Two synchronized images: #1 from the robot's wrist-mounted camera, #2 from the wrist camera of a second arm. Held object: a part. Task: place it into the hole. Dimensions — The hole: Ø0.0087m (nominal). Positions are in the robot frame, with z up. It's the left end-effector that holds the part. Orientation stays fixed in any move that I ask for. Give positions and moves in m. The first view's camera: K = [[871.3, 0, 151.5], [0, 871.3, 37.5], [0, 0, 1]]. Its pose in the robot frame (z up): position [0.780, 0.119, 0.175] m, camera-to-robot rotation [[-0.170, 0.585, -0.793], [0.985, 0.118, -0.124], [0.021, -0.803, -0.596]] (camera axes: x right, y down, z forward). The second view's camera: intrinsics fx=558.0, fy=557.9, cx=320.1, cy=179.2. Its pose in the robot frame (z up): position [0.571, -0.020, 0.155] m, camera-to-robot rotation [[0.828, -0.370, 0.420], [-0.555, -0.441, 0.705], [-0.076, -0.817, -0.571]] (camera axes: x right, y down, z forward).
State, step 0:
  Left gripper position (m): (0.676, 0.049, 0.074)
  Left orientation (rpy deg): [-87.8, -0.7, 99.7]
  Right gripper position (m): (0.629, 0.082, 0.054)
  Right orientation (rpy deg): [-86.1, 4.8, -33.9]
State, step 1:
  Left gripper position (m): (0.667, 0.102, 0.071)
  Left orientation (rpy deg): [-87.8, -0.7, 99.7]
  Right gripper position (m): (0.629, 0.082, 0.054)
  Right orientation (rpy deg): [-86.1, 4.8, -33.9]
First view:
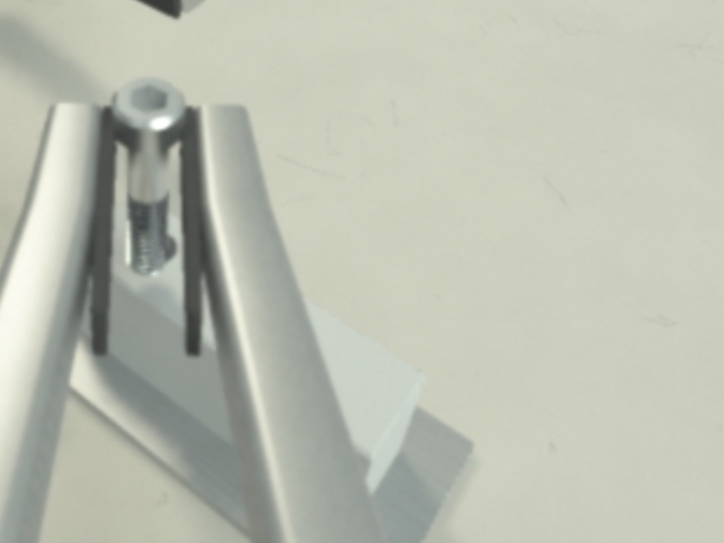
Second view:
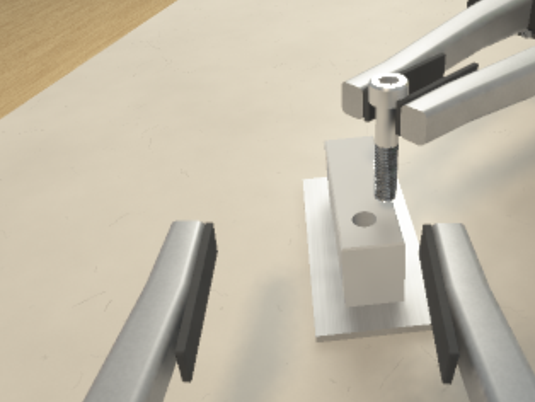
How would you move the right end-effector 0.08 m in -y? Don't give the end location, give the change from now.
(0.000, -0.080, 0.000)

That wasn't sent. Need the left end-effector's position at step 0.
(0.676, 0.049, 0.074)

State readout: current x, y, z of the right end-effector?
(0.629, 0.082, 0.054)
